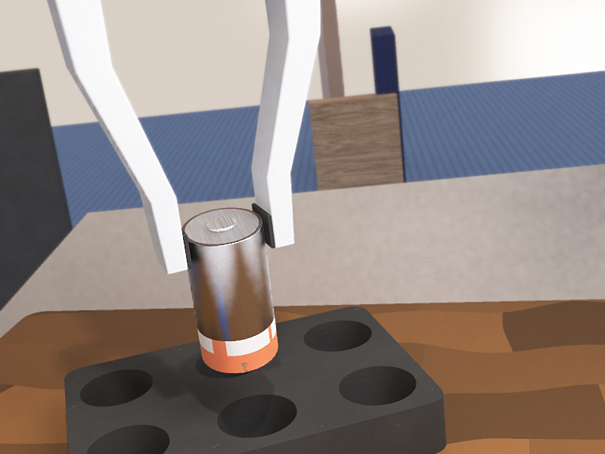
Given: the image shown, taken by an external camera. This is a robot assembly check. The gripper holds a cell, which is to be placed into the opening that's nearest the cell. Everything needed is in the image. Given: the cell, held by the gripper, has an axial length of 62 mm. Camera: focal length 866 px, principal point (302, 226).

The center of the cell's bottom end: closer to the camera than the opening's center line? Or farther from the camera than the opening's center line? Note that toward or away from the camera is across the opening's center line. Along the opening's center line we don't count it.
farther
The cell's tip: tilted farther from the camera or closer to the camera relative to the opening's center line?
farther
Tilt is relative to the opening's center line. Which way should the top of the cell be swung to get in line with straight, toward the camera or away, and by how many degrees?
Away from the camera, 8.7°
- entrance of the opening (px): (257, 415)
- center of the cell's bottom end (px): (240, 350)
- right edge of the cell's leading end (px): (277, 344)
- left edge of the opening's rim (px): (217, 421)
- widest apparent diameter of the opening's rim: 81 px
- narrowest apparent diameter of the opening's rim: 42 px
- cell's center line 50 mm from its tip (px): (225, 249)
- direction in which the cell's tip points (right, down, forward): [0.09, 0.88, 0.46]
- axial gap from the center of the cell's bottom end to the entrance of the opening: 29.8 mm
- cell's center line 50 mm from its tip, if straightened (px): (223, 242)
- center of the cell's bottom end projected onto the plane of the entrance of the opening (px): (249, 410)
